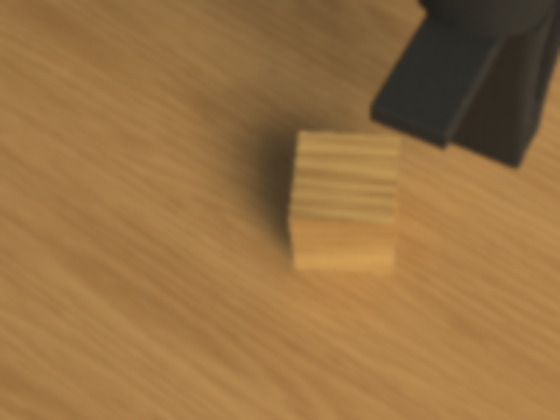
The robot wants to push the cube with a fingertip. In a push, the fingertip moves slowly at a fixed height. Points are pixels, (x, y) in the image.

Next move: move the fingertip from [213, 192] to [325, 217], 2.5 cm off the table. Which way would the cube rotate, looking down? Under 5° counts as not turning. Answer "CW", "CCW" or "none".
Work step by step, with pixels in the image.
In the image, it goes mostly right.
The center of mass is at [346, 203]. Projected to the push's height, it's at [346, 188].
The push's line passes below the center of mass.
Pushing right, below the center of mass, turns it counterclockwise.
Answer: CCW
